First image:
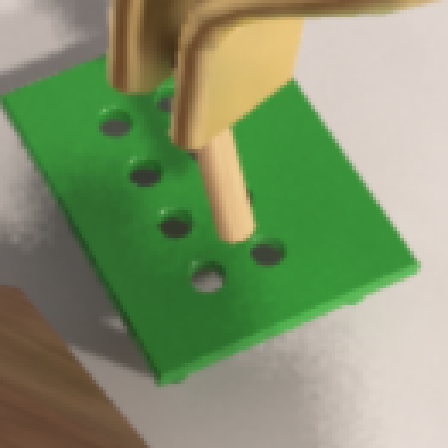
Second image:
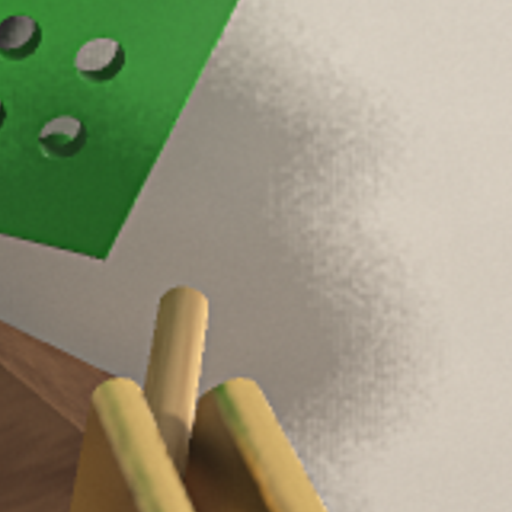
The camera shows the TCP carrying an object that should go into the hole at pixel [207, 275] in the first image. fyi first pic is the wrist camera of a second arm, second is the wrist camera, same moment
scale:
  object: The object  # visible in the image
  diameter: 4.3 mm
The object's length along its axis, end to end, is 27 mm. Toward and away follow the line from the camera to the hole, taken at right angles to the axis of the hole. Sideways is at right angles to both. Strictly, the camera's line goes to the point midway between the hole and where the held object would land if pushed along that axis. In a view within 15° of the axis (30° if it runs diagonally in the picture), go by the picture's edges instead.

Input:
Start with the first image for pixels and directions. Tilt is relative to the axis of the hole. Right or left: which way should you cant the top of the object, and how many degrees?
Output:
Right, 17 degrees
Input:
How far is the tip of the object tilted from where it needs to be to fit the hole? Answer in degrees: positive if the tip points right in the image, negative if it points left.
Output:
+17°
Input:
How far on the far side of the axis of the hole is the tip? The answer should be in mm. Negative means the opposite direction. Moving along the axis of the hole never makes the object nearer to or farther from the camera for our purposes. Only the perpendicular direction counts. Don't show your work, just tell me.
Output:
-7.1
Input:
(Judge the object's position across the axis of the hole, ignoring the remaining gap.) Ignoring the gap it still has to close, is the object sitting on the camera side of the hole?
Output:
Yes
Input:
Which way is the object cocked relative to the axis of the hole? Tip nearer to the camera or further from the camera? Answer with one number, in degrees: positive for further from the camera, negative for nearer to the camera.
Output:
-11
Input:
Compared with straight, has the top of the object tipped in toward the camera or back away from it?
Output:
It has tipped 11 degrees back away from the camera.
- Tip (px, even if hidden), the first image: (236, 231)
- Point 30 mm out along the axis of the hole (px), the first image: (229, 149)
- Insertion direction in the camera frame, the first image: [0.00, 0.46, 0.89]
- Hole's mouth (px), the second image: (62, 138)
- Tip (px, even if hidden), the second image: (184, 303)
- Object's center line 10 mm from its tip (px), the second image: (174, 365)
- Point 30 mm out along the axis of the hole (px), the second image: (138, 296)
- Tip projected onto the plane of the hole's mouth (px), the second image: (117, 175)
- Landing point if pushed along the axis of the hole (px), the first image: (217, 326)
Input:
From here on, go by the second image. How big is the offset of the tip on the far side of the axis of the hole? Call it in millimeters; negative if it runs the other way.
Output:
6.8
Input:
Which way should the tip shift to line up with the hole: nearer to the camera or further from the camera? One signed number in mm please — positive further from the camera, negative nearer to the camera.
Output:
-6.8
